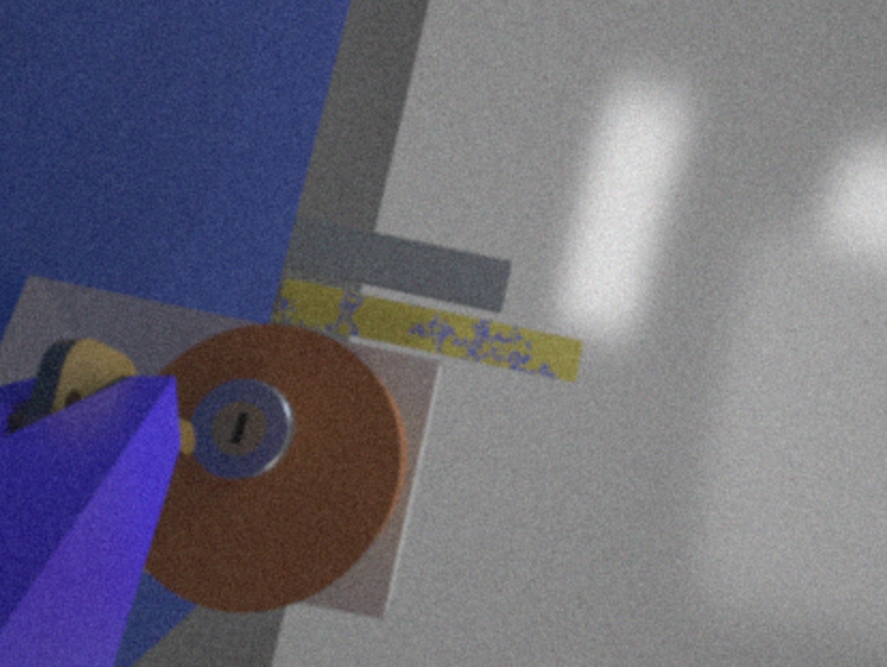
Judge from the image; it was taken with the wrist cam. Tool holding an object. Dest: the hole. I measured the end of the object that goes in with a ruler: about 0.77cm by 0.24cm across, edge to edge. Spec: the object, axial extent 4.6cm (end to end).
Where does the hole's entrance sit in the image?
(239, 428)
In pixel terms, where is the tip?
(188, 444)
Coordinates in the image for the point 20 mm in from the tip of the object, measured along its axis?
(139, 428)
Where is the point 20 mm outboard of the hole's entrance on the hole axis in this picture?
(209, 425)
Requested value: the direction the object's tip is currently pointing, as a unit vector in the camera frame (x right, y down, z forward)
[-0.04, 0.37, 0.93]
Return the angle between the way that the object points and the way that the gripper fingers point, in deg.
33
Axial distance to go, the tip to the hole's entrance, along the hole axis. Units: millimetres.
29 mm
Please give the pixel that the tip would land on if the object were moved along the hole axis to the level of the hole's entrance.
(235, 444)
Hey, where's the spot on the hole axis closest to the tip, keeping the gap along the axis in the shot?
(194, 424)
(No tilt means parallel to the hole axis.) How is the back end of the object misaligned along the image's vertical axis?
Tilted up
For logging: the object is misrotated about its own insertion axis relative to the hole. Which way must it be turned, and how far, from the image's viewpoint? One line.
clockwise 12 degrees
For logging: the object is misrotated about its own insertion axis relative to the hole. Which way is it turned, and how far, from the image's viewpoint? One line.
counterclockwise 12 degrees
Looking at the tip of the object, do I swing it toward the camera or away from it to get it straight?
Away
